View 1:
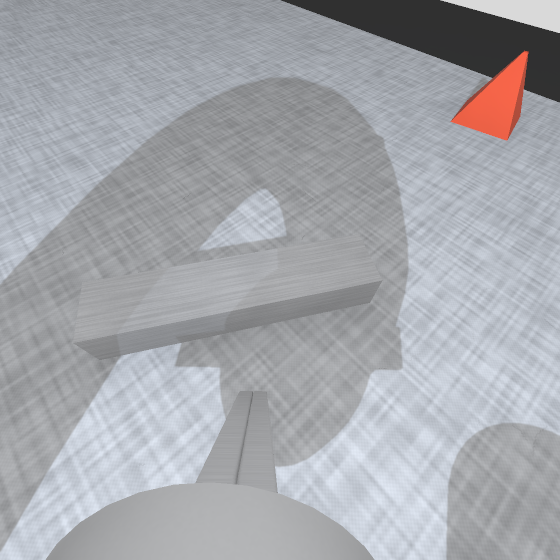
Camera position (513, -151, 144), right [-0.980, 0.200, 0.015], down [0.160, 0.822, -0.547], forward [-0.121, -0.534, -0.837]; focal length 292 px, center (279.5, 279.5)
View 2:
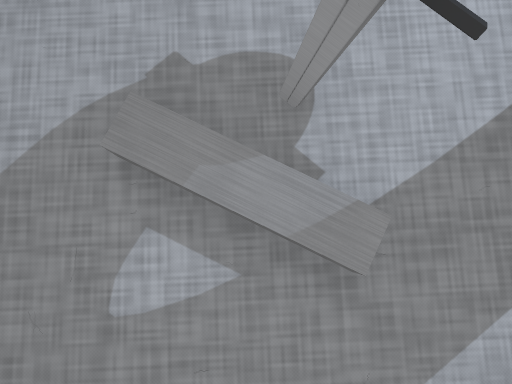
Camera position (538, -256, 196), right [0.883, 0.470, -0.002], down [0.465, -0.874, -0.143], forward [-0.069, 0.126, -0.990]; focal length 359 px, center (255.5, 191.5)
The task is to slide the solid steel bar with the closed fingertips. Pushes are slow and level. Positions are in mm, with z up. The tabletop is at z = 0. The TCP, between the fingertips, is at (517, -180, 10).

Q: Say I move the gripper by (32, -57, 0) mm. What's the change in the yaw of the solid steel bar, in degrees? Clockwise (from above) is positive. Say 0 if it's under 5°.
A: 18

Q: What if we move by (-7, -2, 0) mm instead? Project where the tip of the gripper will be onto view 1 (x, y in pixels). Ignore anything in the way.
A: (269, 386)

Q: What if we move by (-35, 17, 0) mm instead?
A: (341, 421)
